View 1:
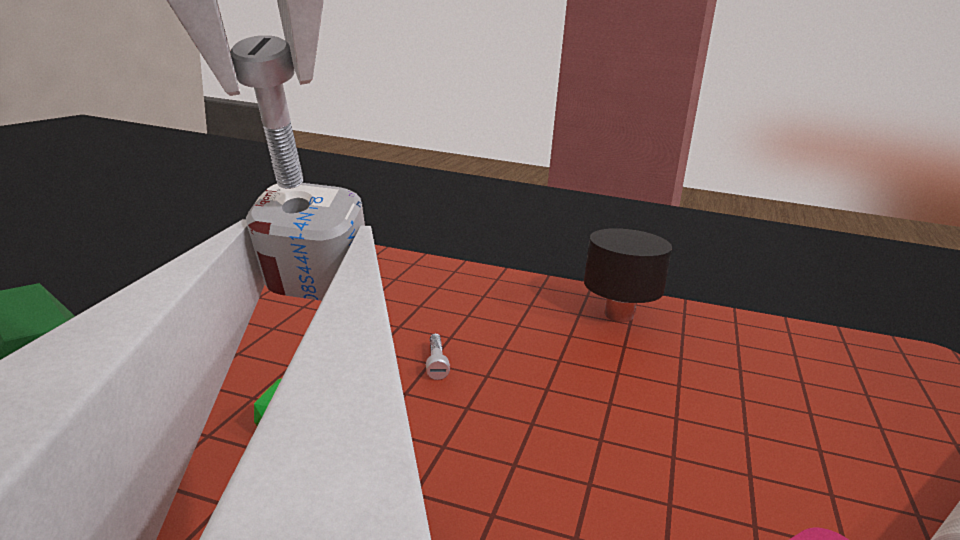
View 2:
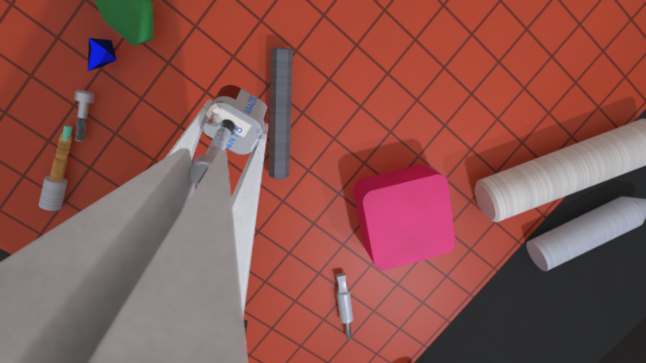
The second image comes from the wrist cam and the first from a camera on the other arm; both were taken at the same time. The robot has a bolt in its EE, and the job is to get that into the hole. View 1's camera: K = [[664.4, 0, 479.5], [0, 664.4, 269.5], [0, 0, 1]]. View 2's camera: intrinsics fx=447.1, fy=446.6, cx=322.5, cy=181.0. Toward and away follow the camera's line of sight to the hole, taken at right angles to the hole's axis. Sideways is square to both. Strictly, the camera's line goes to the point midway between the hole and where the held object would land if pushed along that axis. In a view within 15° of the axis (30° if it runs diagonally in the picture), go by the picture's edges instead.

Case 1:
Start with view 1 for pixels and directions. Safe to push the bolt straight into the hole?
Yes. It's lined up and straight, so slide it straight in.

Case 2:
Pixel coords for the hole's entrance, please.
[294, 201]

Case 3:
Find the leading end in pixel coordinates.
[290, 181]

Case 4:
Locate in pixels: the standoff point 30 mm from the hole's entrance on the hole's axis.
[261, 56]

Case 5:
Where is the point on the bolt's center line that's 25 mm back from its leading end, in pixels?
[262, 57]

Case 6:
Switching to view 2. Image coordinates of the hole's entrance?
[226, 127]

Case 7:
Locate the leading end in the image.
[223, 133]

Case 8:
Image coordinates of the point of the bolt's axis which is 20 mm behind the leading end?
[209, 163]

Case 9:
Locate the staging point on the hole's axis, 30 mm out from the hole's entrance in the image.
[205, 173]

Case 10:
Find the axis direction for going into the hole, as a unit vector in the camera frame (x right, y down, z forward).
[0.04, -0.56, 0.83]

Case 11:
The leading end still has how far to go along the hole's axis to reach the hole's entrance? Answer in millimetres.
5 mm

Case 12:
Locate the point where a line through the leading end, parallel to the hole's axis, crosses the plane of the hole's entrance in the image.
[226, 127]

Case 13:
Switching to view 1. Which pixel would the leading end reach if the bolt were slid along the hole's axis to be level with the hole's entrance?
[294, 201]
